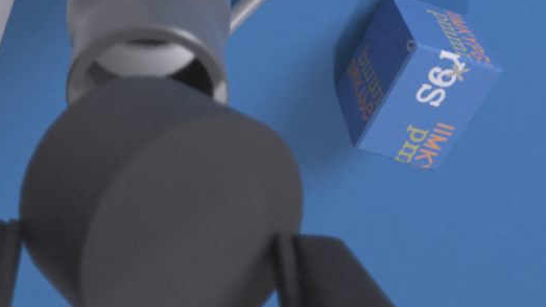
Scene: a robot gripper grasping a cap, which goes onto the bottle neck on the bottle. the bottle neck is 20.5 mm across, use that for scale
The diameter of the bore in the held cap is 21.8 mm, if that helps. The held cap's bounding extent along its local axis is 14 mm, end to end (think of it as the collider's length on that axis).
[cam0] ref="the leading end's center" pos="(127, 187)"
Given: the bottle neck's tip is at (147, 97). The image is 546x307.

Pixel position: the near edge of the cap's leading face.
(115, 78)
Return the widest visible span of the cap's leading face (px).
237
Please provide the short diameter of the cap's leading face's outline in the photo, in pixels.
185
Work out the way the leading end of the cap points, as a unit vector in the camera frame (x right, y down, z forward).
[-0.53, -0.28, 0.80]
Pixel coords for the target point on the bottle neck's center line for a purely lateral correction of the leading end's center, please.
(145, 183)
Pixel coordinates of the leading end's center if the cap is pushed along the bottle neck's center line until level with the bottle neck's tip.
(131, 101)
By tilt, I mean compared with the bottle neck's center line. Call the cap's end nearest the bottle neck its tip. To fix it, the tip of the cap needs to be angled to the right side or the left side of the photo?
It needs to be angled to the right side.
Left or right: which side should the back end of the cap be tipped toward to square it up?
Left
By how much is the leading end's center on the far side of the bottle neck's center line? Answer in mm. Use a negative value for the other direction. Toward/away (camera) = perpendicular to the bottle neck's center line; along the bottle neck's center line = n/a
1
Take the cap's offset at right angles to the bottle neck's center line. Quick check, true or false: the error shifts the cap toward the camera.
False
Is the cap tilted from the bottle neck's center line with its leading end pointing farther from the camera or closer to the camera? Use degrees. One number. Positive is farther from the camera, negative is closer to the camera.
16
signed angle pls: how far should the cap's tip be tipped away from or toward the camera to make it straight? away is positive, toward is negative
-16°
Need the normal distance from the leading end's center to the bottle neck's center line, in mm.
2
